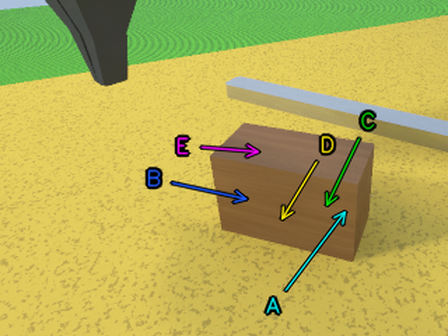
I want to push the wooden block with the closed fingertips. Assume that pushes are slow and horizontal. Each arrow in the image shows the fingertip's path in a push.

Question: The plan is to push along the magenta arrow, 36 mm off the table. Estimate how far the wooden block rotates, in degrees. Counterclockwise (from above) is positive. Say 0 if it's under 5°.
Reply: -15
